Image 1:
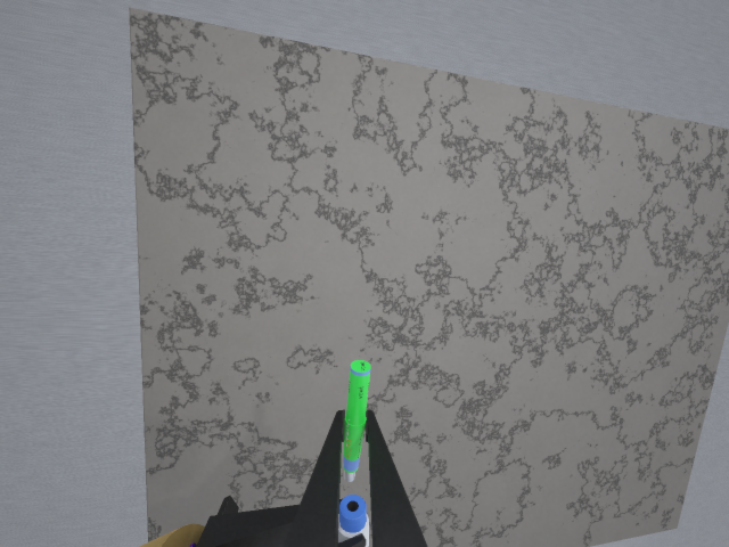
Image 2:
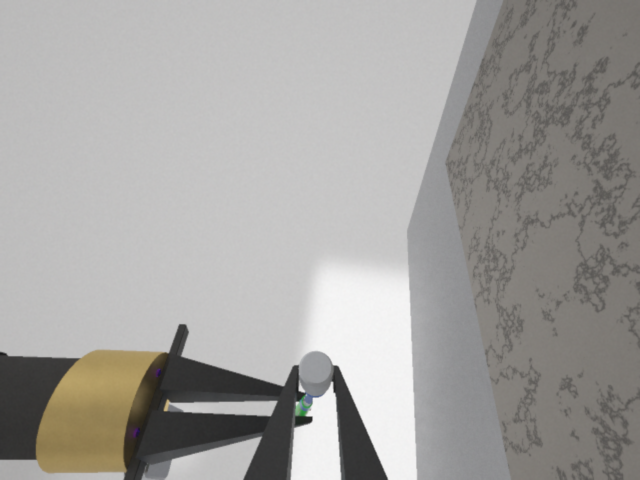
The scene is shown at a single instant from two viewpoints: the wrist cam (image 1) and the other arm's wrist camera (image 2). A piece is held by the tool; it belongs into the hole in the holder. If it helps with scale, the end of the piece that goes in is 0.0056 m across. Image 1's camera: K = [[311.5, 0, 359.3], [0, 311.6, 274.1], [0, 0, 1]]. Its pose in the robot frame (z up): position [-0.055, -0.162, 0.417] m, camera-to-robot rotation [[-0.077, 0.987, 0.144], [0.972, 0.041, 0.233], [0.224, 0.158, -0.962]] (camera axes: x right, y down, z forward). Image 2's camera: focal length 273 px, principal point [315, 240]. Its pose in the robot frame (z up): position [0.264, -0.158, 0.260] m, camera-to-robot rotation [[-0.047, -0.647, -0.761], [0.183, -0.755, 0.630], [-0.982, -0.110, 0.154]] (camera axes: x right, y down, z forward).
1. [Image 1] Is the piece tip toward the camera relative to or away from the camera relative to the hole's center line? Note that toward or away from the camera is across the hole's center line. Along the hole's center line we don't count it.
Toward

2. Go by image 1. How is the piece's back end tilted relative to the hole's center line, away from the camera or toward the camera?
Toward

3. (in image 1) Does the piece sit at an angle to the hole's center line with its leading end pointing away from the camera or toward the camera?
Away

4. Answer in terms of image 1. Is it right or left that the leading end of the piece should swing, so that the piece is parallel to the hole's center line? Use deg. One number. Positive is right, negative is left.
4.6
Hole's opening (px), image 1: [352, 506]
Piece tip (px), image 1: [349, 477]
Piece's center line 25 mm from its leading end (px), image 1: [353, 439]
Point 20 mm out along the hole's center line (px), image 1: [352, 474]
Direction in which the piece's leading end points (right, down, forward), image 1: [-0.08, 0.94, 0.33]
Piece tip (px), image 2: [308, 399]
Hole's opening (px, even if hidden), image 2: [315, 384]
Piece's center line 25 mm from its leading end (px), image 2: [304, 406]
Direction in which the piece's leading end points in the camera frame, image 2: [0.15, -0.64, -0.75]
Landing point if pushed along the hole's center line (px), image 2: [308, 387]
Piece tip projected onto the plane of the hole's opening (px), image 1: [349, 513]

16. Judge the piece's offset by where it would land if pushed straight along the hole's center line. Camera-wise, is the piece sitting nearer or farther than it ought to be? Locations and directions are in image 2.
nearer

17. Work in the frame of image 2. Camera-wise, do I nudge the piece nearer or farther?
farther

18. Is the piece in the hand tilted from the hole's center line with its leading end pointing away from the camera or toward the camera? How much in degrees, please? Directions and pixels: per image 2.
4.6° toward

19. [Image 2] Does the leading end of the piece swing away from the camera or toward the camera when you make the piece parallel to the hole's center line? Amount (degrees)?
4.6° away
